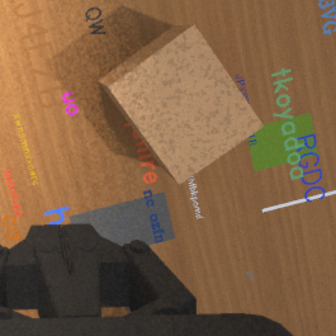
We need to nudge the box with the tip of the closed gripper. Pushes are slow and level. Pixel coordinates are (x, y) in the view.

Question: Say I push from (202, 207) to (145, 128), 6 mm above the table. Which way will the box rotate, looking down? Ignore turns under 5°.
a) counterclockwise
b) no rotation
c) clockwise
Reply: c

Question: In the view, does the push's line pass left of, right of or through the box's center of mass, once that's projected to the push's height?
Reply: Left of it

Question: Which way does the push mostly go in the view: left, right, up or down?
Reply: up
